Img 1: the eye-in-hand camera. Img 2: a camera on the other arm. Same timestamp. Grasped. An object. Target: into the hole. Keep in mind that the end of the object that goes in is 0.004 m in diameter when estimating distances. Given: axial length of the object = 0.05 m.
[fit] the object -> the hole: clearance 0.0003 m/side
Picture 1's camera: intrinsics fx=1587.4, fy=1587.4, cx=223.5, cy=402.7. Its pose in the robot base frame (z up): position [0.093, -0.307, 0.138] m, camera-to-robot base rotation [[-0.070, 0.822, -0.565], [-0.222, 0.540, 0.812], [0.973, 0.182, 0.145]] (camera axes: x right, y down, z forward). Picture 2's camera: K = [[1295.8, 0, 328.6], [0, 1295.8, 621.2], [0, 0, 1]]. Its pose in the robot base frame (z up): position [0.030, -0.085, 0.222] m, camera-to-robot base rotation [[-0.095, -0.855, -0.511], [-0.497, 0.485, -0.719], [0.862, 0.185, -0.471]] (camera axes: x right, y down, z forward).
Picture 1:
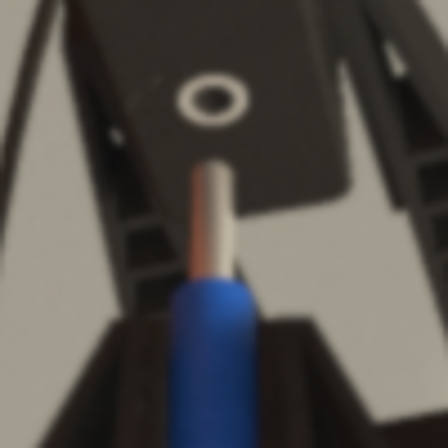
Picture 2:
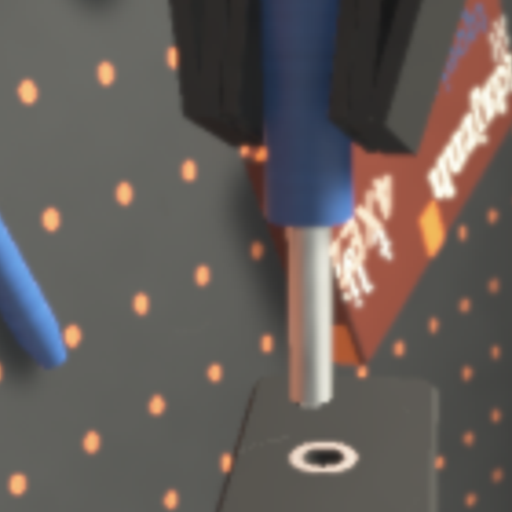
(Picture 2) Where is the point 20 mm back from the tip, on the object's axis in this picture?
[308, 195]
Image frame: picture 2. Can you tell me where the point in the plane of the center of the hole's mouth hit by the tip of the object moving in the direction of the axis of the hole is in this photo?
[311, 468]
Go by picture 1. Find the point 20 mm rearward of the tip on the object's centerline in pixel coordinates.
[212, 321]
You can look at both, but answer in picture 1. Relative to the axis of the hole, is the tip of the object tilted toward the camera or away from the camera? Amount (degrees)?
5° away
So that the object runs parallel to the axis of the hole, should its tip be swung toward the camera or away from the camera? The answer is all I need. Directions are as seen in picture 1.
Toward
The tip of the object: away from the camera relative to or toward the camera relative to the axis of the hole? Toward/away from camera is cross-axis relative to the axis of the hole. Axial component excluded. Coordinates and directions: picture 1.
Away
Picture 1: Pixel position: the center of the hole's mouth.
[213, 100]
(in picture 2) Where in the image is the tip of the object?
[310, 403]
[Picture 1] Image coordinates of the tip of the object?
[211, 172]
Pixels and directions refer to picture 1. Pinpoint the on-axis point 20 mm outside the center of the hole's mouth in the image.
[219, 253]
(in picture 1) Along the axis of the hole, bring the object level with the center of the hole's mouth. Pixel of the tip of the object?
[209, 119]
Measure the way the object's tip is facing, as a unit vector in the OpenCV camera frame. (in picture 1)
[-0.01, -0.79, 0.61]
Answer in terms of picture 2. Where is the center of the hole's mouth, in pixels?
[323, 457]
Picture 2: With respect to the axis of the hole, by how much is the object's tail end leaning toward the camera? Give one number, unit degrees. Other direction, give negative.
-5
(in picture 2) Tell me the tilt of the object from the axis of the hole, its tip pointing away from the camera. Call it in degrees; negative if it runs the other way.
-5
